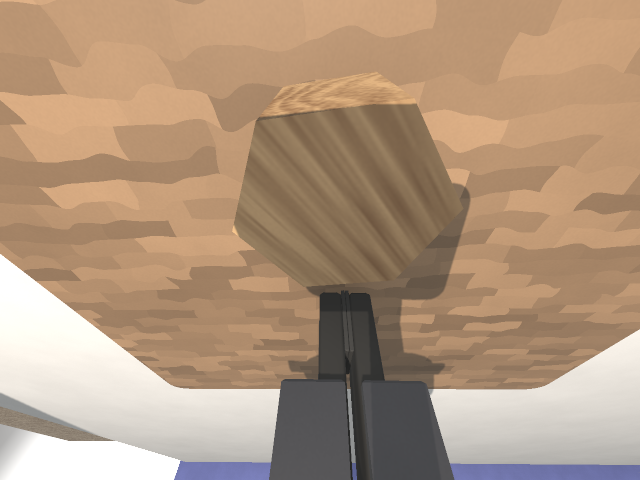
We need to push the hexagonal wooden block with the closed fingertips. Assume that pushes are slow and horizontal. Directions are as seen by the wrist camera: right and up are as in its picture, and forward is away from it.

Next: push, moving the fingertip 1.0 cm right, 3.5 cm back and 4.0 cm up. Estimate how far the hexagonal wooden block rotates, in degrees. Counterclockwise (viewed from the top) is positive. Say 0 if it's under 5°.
20

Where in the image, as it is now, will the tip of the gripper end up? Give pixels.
(387, 206)

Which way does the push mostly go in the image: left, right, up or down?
up

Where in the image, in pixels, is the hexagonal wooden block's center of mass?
(338, 182)
